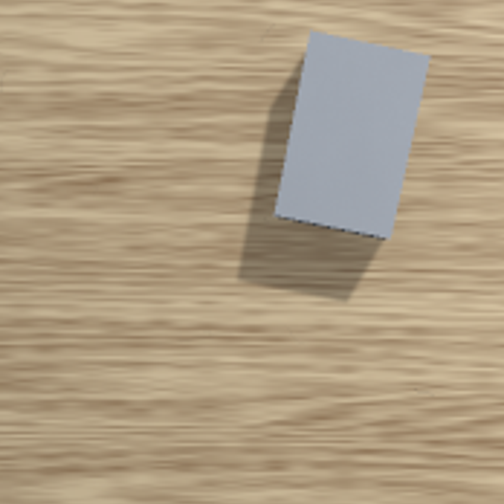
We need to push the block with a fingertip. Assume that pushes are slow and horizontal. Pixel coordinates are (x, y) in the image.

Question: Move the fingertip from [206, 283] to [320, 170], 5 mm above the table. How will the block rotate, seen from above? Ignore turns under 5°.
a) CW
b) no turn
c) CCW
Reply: b
